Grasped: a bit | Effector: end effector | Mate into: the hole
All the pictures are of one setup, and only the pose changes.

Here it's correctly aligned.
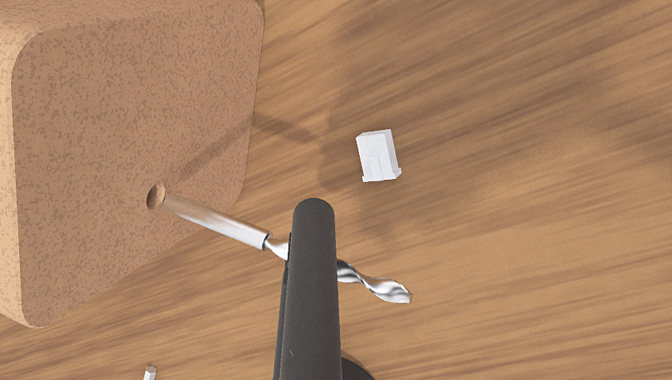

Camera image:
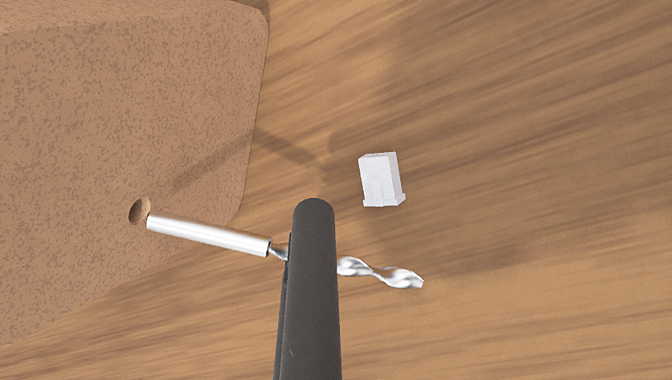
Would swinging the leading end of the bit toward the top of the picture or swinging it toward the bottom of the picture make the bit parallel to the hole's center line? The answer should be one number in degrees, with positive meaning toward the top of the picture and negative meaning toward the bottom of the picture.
13
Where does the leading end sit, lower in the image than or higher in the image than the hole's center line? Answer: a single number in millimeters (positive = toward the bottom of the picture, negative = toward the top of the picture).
0.9
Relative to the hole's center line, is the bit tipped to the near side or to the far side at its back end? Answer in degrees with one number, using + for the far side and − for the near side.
16
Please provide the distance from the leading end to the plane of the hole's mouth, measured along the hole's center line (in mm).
5.2

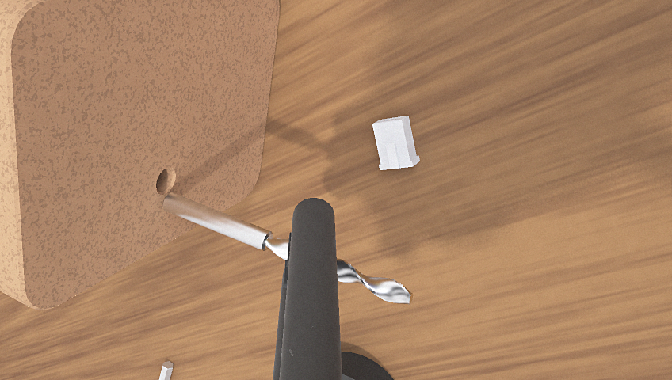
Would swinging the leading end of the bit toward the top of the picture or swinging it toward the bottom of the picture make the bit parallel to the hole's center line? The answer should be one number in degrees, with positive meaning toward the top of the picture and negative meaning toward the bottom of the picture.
1
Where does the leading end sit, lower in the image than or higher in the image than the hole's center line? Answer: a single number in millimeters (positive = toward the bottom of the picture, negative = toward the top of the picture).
5.7
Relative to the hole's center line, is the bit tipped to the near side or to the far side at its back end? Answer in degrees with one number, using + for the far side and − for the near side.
3
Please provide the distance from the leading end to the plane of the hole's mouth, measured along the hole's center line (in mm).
1.2

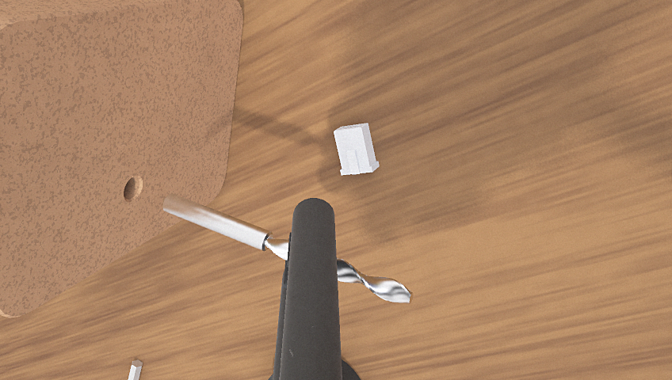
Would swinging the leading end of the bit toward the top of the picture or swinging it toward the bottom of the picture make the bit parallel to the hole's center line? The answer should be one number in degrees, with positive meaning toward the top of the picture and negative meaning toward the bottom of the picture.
0
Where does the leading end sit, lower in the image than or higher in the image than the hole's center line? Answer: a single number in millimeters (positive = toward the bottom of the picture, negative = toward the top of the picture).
-0.2
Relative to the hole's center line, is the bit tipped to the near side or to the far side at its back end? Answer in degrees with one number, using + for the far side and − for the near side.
0
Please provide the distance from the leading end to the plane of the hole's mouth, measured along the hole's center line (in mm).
13.2

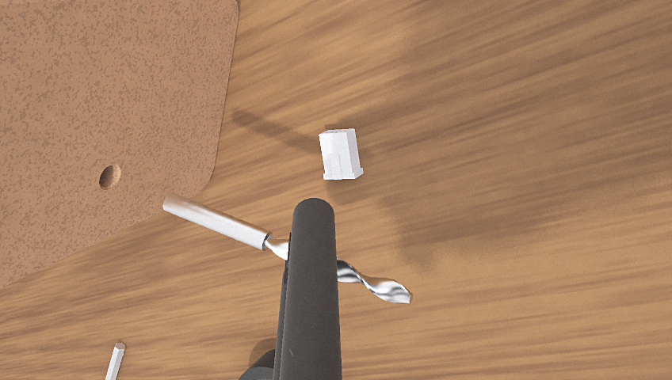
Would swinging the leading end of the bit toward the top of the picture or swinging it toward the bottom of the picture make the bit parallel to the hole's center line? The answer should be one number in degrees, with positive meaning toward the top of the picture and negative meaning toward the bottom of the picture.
5
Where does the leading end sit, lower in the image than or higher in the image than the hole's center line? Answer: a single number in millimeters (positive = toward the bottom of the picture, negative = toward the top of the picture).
-1.8
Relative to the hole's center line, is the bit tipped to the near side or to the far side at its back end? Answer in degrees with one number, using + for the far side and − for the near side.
1
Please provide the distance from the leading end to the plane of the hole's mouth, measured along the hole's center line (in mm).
21.0

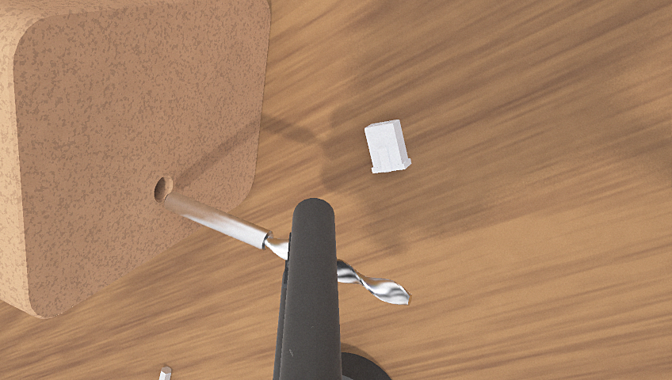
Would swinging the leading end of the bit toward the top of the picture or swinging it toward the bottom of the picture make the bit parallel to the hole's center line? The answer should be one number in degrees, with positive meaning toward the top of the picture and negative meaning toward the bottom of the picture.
-1
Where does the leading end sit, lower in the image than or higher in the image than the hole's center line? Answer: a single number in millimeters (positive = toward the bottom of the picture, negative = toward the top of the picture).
2.6
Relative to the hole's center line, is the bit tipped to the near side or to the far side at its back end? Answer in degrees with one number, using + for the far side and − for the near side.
2
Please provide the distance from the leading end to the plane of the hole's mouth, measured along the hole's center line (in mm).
3.0

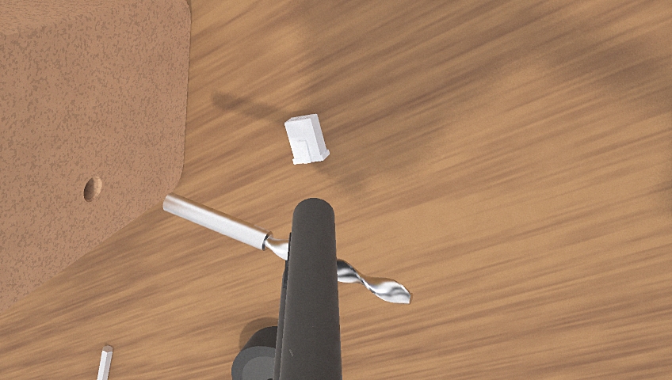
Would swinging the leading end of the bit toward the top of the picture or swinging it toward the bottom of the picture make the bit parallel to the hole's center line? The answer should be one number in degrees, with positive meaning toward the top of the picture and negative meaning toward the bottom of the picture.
-2
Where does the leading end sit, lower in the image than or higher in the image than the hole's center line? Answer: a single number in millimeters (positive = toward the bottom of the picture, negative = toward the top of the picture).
-4.3
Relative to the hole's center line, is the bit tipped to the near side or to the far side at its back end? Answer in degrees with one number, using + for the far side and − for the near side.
-4
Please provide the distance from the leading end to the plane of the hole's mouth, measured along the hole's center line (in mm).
29.9

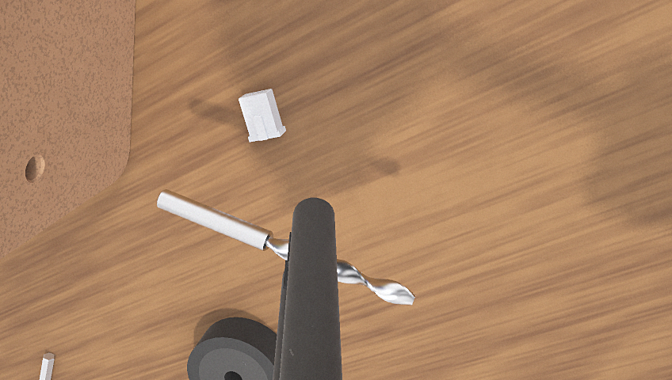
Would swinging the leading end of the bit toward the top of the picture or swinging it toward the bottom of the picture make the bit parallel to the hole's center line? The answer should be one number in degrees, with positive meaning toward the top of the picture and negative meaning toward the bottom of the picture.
-6
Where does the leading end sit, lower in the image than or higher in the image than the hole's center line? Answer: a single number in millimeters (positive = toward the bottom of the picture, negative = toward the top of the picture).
-1.9
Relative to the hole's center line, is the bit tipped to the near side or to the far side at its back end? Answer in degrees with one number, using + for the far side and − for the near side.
-2
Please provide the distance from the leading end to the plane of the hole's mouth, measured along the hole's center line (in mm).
40.7
